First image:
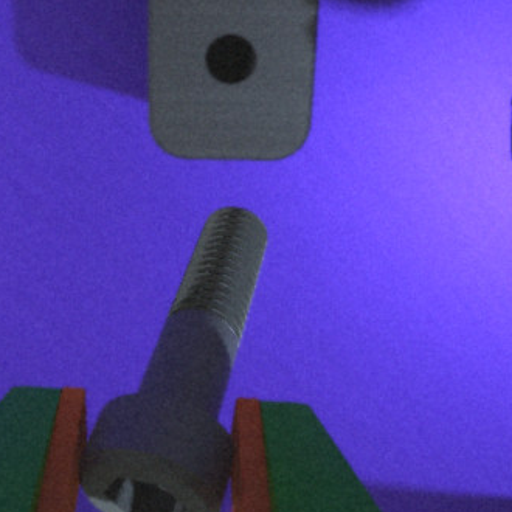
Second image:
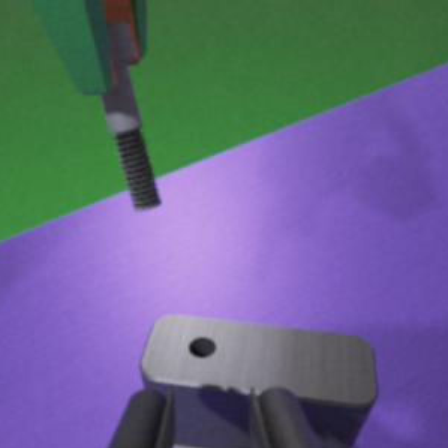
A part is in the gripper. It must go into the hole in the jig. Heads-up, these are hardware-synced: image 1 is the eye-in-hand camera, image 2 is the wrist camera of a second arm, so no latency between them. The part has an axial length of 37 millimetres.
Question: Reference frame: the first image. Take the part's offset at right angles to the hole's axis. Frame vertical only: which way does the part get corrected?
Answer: Toward the top
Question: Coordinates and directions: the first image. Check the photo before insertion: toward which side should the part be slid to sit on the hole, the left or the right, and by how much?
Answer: The right, 2 mm
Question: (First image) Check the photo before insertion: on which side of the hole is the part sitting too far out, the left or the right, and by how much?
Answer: The left, 2 mm
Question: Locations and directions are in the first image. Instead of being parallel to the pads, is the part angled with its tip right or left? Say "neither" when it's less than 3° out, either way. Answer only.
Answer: right
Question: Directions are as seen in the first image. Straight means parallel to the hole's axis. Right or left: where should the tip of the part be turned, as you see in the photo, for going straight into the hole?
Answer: left
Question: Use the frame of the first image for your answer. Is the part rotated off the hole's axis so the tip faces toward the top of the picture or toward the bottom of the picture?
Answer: up
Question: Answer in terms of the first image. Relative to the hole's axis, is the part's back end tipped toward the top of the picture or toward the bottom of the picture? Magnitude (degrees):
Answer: down, 13°
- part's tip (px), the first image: (236, 232)
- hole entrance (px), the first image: (231, 59)
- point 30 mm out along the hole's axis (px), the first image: (245, 89)
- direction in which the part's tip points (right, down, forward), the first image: [0.25, -0.67, 0.70]
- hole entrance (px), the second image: (202, 347)
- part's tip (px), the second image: (147, 207)
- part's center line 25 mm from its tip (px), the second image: (117, 94)
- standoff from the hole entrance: 49 mm
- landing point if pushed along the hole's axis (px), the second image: (164, 337)
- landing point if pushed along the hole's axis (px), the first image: (216, 130)
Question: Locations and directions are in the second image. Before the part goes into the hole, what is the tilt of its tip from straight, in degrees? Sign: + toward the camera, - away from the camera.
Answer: +18°
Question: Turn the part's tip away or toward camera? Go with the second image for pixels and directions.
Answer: away
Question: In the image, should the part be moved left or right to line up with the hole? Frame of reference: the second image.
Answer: Right
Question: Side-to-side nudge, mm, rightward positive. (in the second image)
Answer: 12 mm
